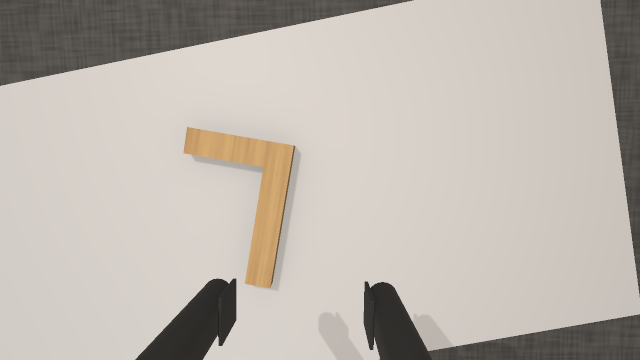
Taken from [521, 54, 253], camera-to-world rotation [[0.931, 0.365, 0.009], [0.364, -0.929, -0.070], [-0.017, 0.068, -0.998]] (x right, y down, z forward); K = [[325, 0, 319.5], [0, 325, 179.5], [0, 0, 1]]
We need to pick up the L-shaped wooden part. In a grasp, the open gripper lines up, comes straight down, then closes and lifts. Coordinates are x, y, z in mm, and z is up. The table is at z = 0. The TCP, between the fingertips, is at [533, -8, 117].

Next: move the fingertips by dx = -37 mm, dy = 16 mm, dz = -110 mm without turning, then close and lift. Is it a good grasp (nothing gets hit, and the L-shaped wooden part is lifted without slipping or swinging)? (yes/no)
yes

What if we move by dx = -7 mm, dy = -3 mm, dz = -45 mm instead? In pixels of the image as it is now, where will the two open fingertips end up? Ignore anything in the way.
[245, 265] and [341, 267]

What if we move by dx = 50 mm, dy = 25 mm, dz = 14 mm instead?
[370, 303] and [514, 306]

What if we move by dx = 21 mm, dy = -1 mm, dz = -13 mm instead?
[284, 303] and [400, 306]

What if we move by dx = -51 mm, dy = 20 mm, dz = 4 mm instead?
[136, 215] and [268, 217]
